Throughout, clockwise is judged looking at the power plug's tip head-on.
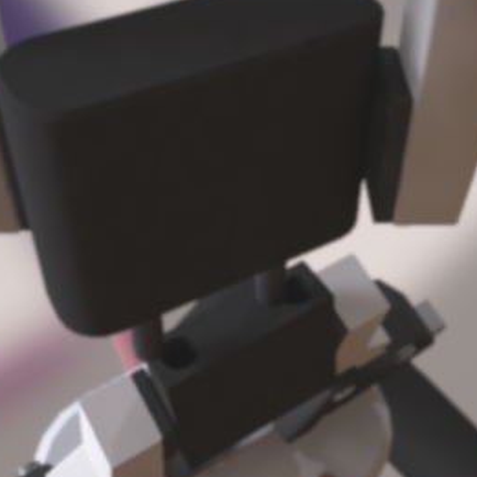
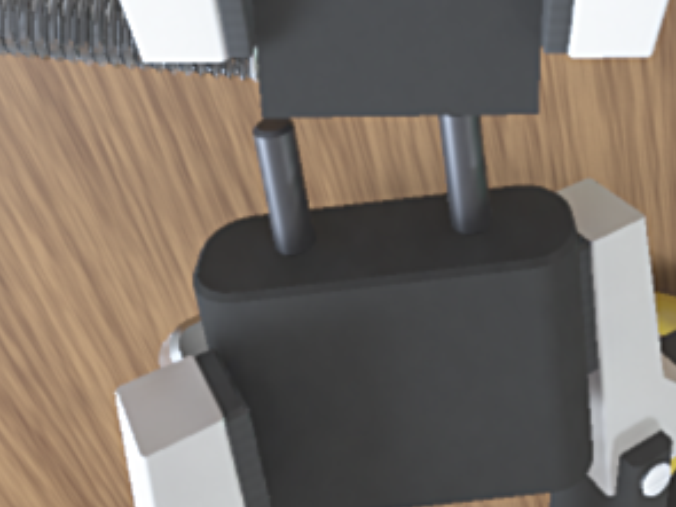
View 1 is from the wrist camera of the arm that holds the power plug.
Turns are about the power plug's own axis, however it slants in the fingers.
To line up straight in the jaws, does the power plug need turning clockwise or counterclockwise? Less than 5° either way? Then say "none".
Counterclockwise

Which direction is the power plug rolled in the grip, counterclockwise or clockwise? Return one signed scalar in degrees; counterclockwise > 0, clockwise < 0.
-28
